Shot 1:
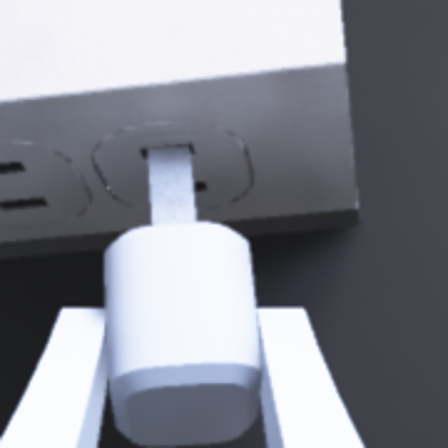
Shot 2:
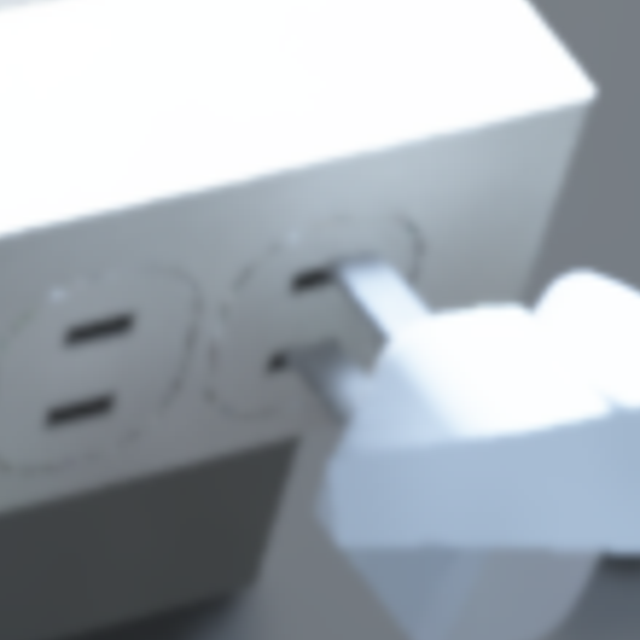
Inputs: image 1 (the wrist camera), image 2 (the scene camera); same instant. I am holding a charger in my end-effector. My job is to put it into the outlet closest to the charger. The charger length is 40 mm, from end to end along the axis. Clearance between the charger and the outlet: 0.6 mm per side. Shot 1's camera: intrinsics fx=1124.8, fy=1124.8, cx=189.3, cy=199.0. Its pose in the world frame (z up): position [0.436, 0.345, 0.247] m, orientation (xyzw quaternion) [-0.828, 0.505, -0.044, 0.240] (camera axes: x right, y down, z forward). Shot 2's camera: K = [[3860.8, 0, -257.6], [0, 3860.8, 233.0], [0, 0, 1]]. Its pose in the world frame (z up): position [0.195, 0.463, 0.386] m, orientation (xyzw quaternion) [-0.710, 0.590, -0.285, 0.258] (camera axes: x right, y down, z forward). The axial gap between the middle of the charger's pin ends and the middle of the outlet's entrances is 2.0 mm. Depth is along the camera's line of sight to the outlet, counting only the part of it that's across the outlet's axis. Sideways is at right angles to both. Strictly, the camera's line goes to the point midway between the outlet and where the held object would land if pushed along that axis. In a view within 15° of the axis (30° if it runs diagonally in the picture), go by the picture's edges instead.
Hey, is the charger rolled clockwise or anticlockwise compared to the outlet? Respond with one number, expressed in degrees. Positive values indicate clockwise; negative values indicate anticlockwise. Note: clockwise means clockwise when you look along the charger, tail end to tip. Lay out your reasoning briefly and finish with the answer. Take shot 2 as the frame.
Across its tip, its midline runs from (306, 351) to (350, 253)
Matched to the outlet, that would run from (315, 349) to (340, 255)
So it's rolled about 10° clockwise
So: +10
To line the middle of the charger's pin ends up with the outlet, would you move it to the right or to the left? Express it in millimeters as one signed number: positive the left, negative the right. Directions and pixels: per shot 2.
+2.2
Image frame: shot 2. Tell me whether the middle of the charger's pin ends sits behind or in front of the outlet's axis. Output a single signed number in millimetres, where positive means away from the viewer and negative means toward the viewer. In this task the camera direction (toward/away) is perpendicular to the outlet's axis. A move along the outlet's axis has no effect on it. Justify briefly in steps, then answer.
Shot 2: tip at (328, 303), outlet at (312, 316)
Shot 1: tip at (169, 169), outlet at (174, 170)
Let g be the gap along the axis, d the offset away from shot 2's camera, and s the offset to the right in shot 2
s ≈ 2.2 mm
In shot 2 it looks -0.3 mm out along the axis: 0.84 g + 0.55 d = -0.3
In shot 1 it looks -0.9 mm across the axis (right is positive): 0.69 d + 0.72 s = -0.9
Solving: g = 2.0 mm, d = -3.6 mm
So: -3.6
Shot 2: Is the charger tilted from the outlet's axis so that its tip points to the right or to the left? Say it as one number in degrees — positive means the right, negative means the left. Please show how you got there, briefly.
Tip at (328, 303)
30 mm back along its center line: (483, 494)
If it were straight, that would be at (467, 505)
The difference has a component of 20.0 px to the right
At about 9.8 px/mm, that's 20.0 / 9.8 = 2.0 mm
Its tail end leans asin(2.0 / 30) = 4° that way, so its tip points to the left
So: -4
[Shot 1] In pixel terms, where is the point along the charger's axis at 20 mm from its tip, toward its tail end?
(177, 285)
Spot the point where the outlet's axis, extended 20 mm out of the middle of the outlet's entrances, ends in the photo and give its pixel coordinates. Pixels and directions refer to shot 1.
(176, 285)
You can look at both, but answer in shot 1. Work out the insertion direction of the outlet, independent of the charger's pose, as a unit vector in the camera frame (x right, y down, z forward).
[-0.02, -0.89, 0.45]
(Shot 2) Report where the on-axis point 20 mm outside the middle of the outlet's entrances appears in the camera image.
(402, 448)
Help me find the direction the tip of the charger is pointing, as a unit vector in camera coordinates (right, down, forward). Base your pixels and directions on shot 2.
[-0.44, -0.64, 0.63]
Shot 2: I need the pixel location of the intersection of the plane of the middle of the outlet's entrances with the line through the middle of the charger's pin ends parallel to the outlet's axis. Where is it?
(319, 290)
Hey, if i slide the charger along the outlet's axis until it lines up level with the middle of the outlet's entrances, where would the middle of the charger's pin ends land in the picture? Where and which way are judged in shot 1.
(168, 158)
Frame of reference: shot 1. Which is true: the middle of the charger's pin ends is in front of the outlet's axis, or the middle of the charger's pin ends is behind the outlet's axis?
in front
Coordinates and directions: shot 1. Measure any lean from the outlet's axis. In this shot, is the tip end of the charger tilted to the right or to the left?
It's tilted to the left.
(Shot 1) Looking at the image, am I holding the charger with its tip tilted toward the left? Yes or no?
Yes
